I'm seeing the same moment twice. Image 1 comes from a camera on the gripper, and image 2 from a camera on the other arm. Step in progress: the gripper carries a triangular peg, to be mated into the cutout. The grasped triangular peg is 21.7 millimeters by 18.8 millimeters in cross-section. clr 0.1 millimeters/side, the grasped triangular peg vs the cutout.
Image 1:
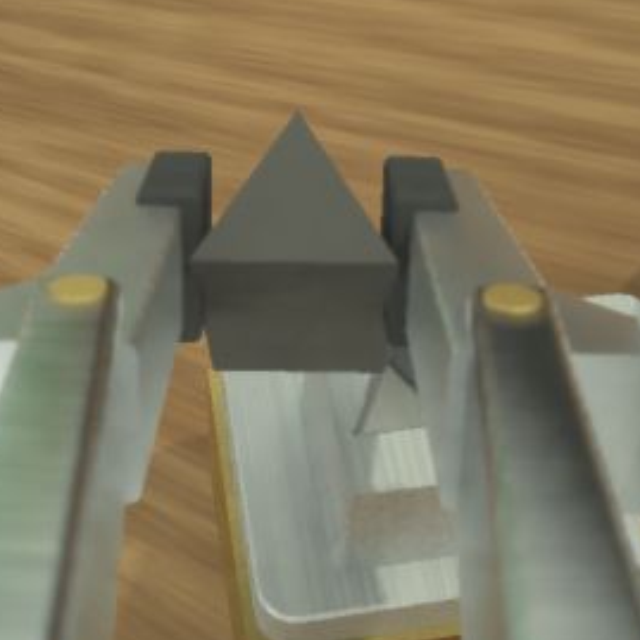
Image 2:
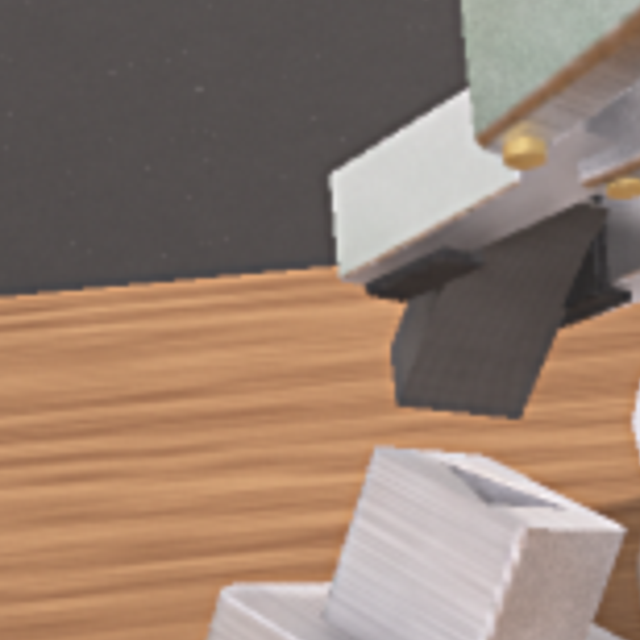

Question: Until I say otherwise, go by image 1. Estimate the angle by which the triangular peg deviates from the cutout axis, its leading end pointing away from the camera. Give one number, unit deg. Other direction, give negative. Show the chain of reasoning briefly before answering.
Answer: Leading end at [299, 326]
30 mm back along its center line: [295, 216]
If it were straight, that would be at [312, 179]
The difference has a component of 37.0 px closer to the camera
At about 7.25 px/mm, that's 37.0 / 7.25 = 5.1 mm
Its tail end leans asin(5.1 / 30) = 10° that way, so its leading end points farther from the camera
Final answer: 10
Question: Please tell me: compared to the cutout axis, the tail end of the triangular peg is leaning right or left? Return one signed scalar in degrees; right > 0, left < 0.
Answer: -2
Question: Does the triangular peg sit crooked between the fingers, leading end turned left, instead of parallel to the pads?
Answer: No
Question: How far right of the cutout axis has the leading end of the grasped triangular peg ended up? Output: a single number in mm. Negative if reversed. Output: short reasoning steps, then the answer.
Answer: Leading end at [299, 326], cutout at [422, 381]
Gap along the axis ≈ 12.4 mm
Pushed straight in, it lands at [295, 374]
Its miss has a component of 126.4 px left
Scale that way ≈ 7.27 px/mm
Offset = 126.4 / 7.27 = 17.4 mm
Final answer: -17.4
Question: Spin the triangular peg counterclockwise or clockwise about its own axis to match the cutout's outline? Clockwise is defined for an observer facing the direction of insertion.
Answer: Counterclockwise
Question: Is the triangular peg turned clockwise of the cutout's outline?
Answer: Yes.
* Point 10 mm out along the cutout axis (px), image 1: [432, 343]
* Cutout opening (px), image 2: [502, 489]
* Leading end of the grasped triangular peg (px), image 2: [436, 391]
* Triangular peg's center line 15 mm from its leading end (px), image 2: [475, 292]
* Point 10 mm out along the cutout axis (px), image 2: [524, 425]
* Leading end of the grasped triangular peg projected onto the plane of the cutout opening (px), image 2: [409, 474]
